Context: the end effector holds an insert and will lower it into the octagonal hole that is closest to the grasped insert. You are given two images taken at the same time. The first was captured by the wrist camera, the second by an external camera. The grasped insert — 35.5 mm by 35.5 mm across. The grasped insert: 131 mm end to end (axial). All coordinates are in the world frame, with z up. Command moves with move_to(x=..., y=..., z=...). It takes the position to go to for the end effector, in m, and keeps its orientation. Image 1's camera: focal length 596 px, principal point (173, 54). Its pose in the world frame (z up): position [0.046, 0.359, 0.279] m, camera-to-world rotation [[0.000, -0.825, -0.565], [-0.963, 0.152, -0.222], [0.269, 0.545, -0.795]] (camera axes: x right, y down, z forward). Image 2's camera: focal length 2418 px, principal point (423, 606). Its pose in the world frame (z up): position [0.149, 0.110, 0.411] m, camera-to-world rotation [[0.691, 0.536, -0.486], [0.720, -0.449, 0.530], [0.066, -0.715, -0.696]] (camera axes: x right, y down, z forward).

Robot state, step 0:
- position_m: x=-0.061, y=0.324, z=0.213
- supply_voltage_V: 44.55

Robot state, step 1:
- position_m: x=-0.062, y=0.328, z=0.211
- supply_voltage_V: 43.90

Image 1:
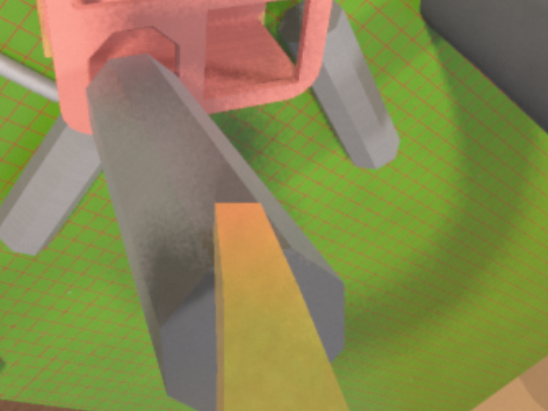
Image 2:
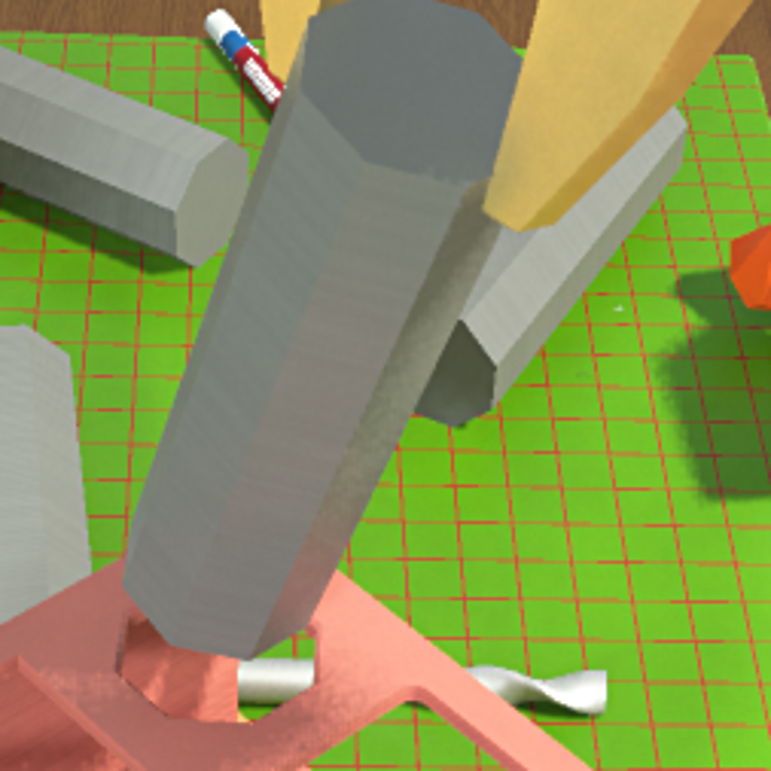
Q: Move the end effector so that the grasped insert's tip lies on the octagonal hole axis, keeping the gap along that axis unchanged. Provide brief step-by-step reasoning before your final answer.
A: Now at x=-0.062, y=0.328, z=0.211
Move by x=0.005, y=-0.004, z=0.000
x: -0.062 + 0.005 = -0.057
y: 0.328 - 0.004 = 0.324
z: 0.211 + 0.000 = 0.211
=> move_to(x=-0.057, y=0.324, z=0.211)
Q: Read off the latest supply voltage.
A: 43.90 V
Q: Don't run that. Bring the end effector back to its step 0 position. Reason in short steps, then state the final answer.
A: Now at x=-0.062, y=0.328, z=0.211
Move by x=0.001, y=-0.004, z=0.002
x: -0.062 + 0.001 = -0.061
y: 0.328 - 0.004 = 0.324
z: 0.211 + 0.002 = 0.213
=> move_to(x=-0.061, y=0.324, z=0.213)
